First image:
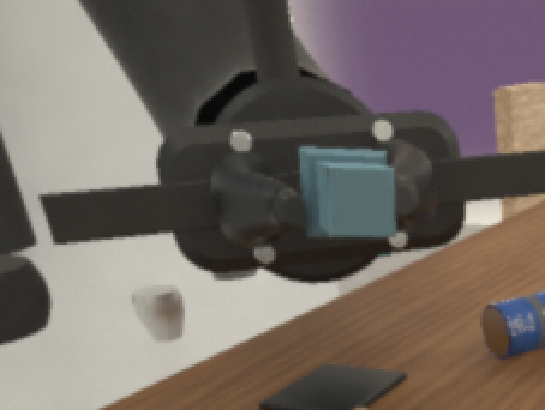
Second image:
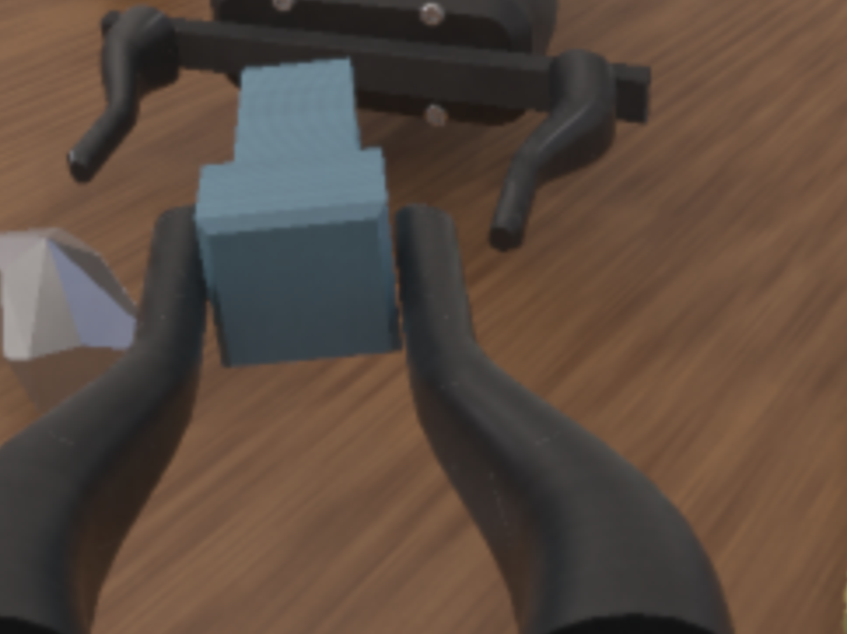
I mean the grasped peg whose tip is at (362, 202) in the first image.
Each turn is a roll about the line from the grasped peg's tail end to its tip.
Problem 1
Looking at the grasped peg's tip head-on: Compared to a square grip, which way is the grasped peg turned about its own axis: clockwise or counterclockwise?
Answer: clockwise
